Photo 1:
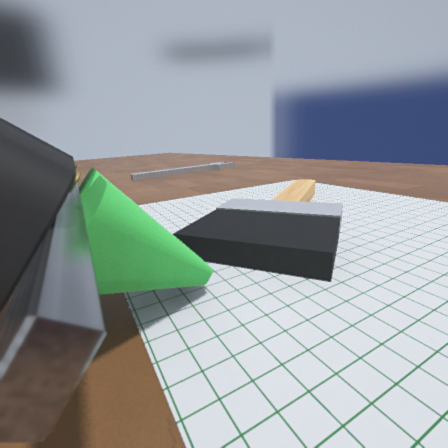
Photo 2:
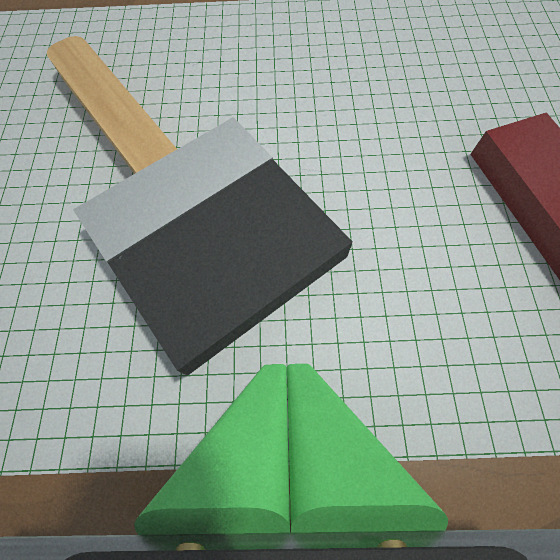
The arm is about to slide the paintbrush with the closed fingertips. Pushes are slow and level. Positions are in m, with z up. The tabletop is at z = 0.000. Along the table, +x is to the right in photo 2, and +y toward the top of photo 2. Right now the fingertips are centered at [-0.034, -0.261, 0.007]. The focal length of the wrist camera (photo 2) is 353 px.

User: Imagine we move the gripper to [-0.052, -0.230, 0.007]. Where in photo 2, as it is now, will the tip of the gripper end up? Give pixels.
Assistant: [234, 278]

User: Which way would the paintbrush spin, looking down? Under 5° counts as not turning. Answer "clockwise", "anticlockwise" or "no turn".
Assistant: no turn

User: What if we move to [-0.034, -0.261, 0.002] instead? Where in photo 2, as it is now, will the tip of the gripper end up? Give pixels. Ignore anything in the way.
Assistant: [286, 372]

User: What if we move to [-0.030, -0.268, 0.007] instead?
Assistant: [299, 395]

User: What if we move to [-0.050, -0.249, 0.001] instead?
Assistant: [238, 338]
